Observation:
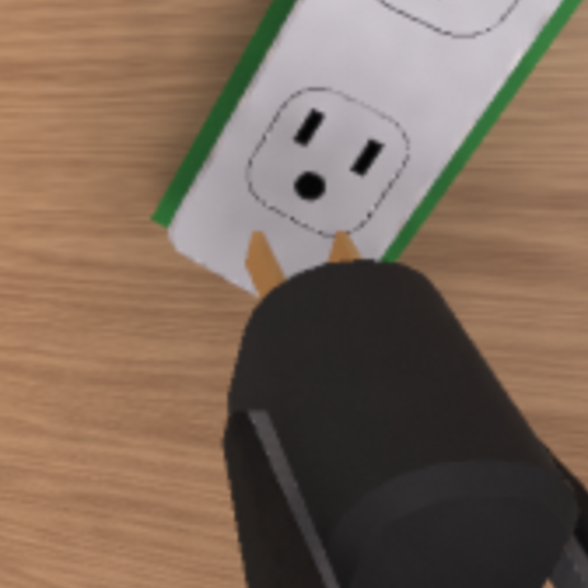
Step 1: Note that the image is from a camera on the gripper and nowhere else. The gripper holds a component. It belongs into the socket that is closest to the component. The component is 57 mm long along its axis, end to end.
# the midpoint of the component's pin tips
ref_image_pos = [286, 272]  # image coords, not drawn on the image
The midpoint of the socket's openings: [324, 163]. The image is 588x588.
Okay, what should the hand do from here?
Swing the component's back end 30° left and 8° towards the camera, pivoting on its tip. Roll it 18° clockwise, as seen from its back end. Shift the component 2 mm left and 3 mm away from the camera. Then guide it straight in.

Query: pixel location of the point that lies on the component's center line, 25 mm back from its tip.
[343, 386]

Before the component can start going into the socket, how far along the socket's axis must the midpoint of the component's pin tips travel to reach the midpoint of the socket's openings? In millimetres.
67 mm

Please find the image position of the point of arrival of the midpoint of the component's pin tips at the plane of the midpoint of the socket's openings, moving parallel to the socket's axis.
[337, 153]

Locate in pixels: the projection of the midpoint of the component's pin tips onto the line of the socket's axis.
[269, 284]
